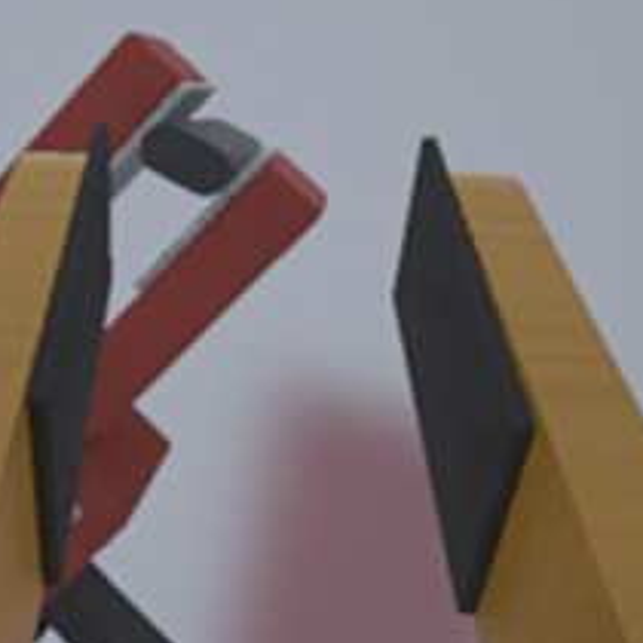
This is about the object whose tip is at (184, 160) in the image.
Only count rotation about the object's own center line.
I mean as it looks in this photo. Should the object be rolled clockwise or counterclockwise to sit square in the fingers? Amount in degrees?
Clockwise, 17°

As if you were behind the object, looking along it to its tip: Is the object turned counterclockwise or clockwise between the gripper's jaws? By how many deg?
Clockwise, 17°

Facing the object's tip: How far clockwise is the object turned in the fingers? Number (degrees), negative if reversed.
-17

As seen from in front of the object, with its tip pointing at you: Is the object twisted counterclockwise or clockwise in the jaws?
Counterclockwise
